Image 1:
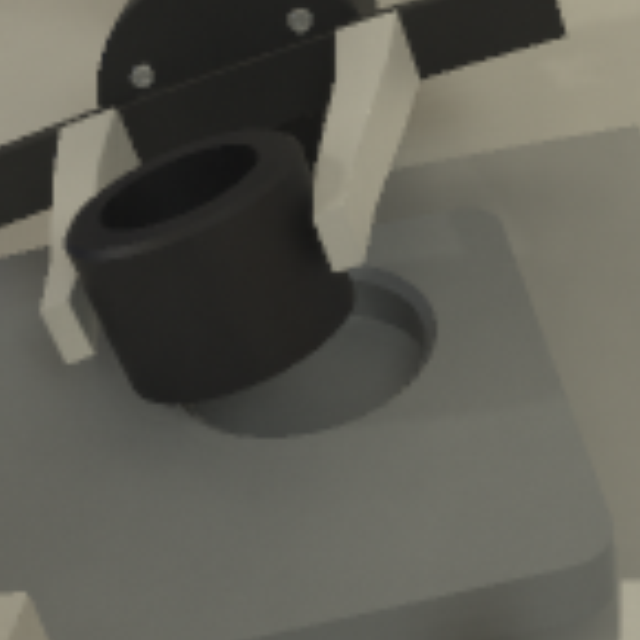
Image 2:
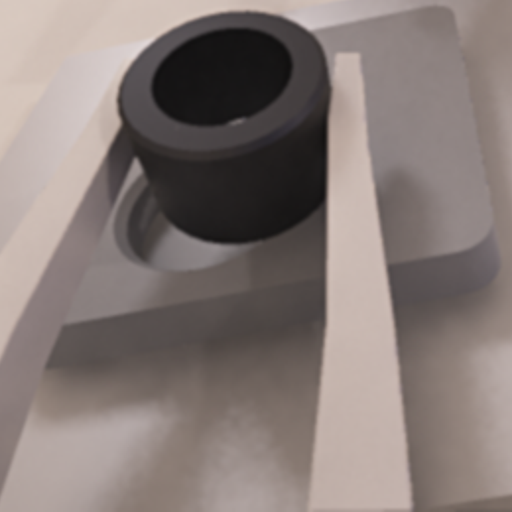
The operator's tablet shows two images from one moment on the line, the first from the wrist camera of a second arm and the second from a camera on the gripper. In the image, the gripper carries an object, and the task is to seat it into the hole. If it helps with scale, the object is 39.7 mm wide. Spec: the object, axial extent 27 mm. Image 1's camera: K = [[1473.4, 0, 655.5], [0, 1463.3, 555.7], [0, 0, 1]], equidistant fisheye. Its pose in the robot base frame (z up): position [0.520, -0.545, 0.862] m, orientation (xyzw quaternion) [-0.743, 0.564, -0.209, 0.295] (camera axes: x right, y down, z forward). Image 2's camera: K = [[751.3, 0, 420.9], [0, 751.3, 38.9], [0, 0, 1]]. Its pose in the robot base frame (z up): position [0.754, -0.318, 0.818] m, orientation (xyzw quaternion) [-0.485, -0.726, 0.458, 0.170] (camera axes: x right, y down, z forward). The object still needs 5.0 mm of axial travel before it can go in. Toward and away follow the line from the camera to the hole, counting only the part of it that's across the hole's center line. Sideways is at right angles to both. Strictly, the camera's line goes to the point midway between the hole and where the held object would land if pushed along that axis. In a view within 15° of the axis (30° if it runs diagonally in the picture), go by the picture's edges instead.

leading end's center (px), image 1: [240, 332]
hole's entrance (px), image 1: [300, 344]
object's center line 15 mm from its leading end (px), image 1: [206, 253]
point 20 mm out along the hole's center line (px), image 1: [277, 245]
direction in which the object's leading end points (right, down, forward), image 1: [0.22, 0.75, 0.62]
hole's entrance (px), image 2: [216, 188]
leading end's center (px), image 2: [249, 164]
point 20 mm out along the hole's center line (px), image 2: [183, 117]
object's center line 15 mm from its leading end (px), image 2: [235, 117]
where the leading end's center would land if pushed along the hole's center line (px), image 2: [256, 181]
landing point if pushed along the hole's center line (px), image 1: [247, 355]
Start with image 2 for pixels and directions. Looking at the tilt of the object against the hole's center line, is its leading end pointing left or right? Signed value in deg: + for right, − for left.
-4
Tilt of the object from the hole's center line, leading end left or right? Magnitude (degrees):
4° left
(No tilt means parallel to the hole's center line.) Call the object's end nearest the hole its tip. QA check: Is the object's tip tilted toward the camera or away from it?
The tip is tilted 13° away from the camera.
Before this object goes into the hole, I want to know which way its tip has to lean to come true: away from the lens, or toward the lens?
Toward the lens
